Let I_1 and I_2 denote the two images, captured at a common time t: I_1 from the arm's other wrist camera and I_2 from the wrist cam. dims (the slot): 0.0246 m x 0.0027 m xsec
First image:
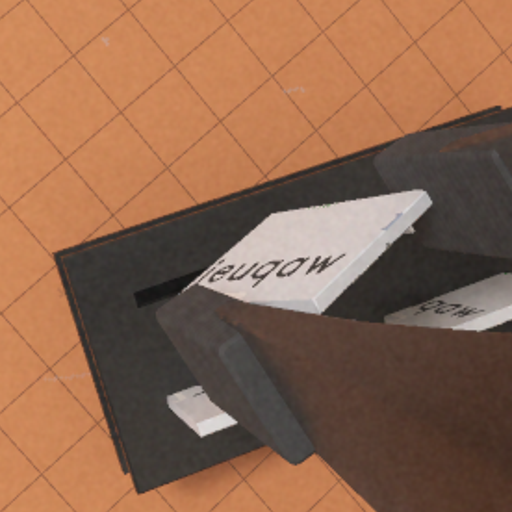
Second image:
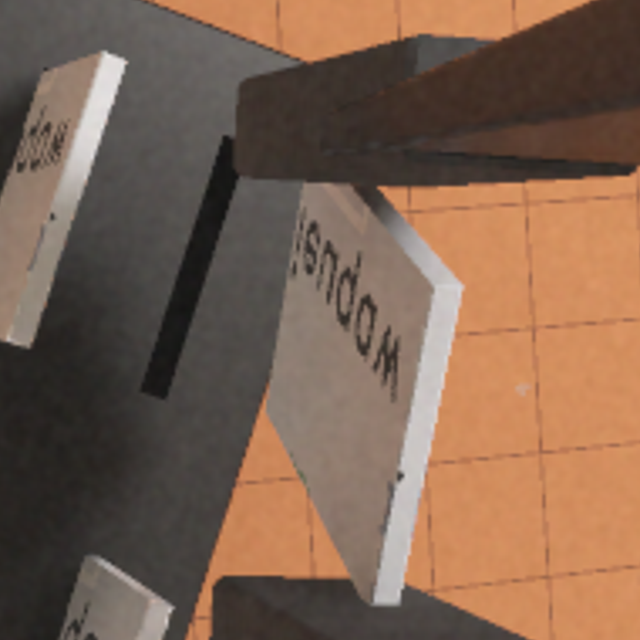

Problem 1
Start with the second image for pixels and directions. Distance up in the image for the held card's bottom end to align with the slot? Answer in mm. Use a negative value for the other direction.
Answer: +0.3

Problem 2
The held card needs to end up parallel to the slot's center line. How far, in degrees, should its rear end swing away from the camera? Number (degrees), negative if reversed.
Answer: +5.2

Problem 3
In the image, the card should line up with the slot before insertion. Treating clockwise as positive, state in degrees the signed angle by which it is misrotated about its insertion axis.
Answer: -15.9°

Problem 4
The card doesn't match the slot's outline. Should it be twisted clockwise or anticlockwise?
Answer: clockwise

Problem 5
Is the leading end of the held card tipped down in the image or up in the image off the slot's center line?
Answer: up

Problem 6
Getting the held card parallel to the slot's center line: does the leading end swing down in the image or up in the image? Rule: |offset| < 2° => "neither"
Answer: down

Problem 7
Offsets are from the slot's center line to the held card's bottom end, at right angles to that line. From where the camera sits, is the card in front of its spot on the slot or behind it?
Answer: behind

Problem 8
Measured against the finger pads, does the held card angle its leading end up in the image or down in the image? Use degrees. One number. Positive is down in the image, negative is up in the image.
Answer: -20.3
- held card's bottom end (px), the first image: (223,263)
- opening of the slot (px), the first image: (205,276)
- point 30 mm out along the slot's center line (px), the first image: (262,293)
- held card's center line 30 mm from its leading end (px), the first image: (366,249)
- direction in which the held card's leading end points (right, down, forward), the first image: [-0.51, 0.13, 0.85]
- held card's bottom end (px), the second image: (299,277)
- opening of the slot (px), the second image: (194,267)
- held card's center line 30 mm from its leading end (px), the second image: (405,441)
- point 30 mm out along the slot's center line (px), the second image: (319,276)
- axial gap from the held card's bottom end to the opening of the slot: 16.8 mm
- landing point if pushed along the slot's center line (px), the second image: (231,272)
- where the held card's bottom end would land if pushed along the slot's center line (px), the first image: (195,257)
